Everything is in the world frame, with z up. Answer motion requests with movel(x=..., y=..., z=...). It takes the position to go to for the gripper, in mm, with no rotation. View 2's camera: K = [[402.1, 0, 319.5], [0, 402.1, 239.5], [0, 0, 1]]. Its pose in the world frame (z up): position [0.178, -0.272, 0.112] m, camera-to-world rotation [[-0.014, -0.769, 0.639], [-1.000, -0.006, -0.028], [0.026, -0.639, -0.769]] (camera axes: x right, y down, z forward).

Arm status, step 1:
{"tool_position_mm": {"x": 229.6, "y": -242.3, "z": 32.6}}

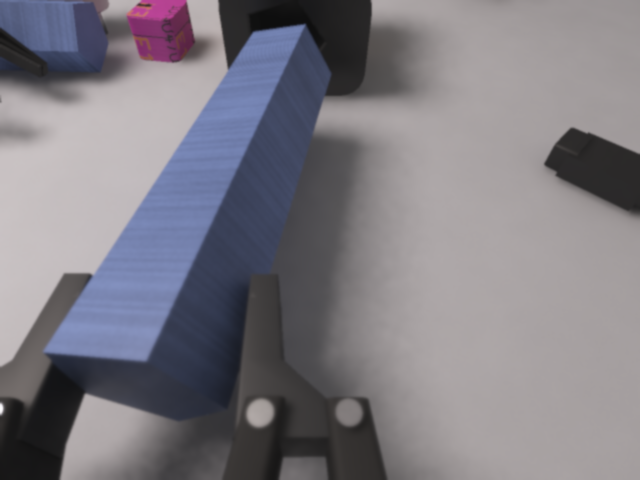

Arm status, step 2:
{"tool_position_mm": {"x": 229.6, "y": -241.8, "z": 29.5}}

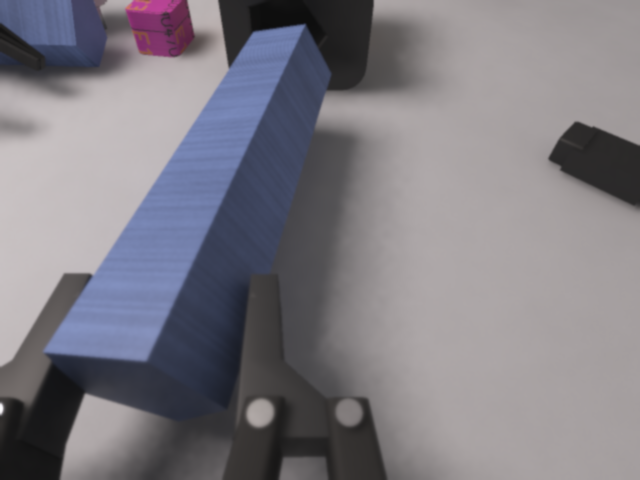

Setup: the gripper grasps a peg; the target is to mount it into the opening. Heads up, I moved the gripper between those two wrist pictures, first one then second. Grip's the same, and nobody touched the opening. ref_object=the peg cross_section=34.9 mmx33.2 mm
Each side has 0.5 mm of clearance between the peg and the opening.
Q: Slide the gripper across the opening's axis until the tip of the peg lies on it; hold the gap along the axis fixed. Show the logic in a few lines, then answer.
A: Now at {"x": 229.6, "y": -241.8, "z": 29.5}
Move by {"x": 0.0, "y": 2.7, "z": 0.1}
x: 229.6 + 0.0 = 229.6
y: -241.8 + 2.7 = -239.1
z: 29.5 + 0.1 = 29.6
Final answer: movel(x=229.6, y=-239.1, z=29.6)
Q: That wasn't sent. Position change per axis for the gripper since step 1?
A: {"x": 0.0, "y": 0.5, "z": -3.1}
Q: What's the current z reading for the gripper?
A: 29.5
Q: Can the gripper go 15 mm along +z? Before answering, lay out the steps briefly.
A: Now at {"x": 229.6, "y": -241.8, "z": 29.5}
Move by {"x": 0.0, "y": 0.0, "z": 15.0}
x: 229.6 + 0.0 = 229.6
y: -241.8 + 0.0 = -241.8
z: 29.5 + 15.0 = 44.5
Final answer: movel(x=229.6, y=-241.8, z=44.5)
